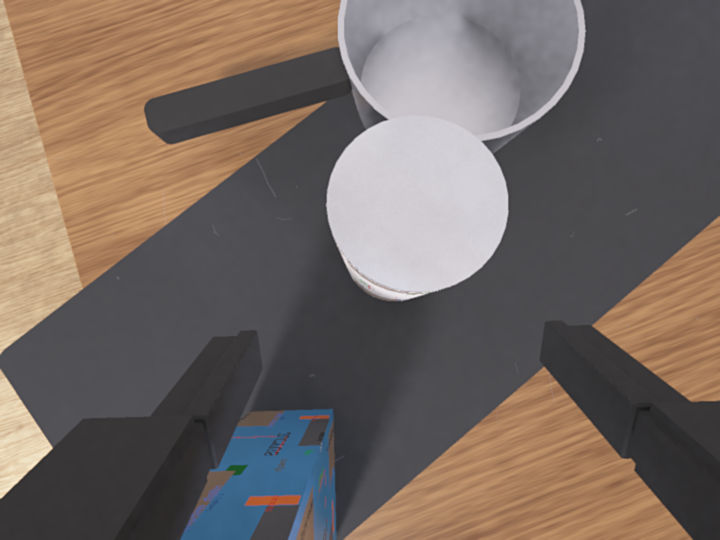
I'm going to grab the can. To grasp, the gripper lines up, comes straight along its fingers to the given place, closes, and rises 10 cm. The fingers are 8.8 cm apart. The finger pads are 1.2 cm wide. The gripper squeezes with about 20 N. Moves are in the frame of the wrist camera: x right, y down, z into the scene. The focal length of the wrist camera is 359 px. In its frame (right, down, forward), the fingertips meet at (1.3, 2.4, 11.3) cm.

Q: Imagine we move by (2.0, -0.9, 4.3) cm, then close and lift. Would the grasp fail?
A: Yes
